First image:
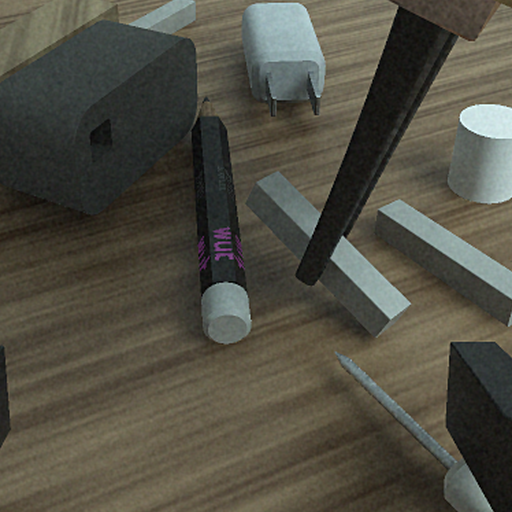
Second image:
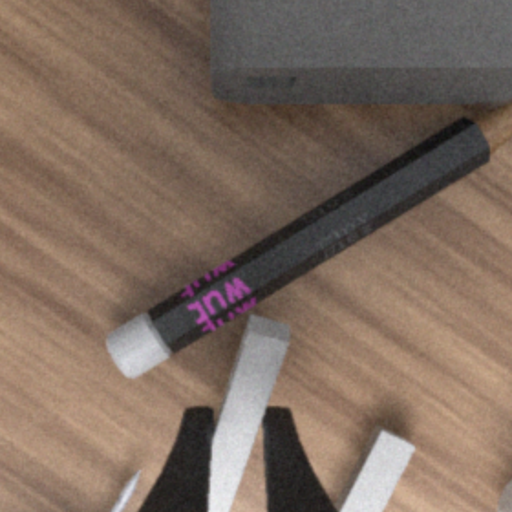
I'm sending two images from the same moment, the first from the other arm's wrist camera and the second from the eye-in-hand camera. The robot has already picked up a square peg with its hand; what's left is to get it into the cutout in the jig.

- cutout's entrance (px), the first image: [101, 140]
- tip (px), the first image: [261, 187]
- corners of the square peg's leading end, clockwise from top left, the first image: [255, 182], [278, 170], [267, 192], [244, 204]
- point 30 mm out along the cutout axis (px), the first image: [209, 172]
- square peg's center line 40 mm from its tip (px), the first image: [389, 317]
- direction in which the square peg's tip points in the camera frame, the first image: [-0.65, -0.69, 0.31]
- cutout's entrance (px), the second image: [270, 82]
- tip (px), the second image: [269, 328]
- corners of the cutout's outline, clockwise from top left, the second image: [245, 76], [296, 76], [293, 87], [245, 87]
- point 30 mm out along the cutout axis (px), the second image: [269, 253]
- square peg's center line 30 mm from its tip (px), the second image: [223, 462]
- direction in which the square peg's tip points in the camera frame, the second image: [0.28, -0.86, -0.43]
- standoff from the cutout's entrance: 43.2 mm
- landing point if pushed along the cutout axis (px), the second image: [270, 82]
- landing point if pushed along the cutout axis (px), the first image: [101, 140]
